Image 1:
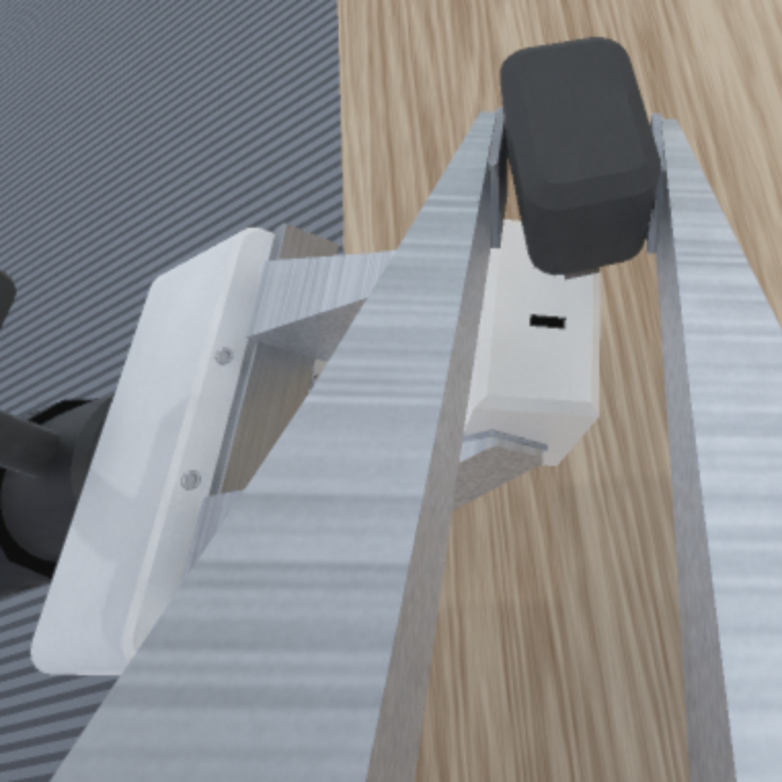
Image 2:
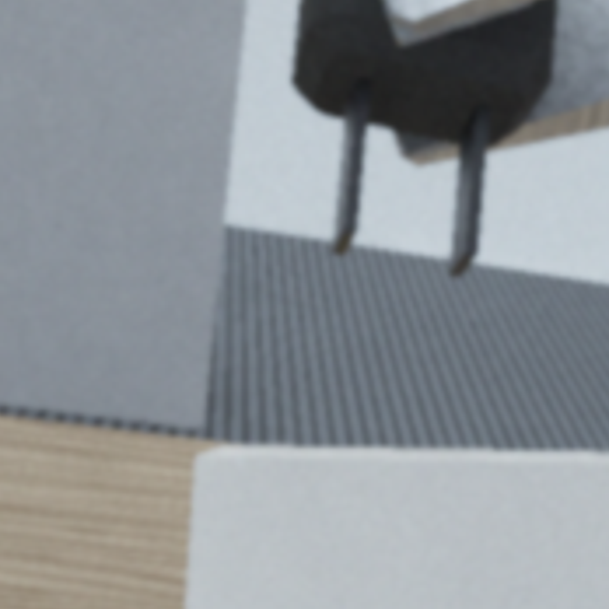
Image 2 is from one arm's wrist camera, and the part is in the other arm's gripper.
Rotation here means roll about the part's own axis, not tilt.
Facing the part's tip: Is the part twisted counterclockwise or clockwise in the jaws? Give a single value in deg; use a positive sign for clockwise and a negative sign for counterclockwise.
14.4
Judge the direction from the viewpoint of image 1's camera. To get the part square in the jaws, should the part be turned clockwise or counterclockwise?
Clockwise
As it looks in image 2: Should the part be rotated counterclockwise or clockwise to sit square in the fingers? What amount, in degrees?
Counterclockwise, 14.4 degrees
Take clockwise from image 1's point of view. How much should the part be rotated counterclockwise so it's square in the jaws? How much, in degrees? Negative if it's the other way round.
-14.4
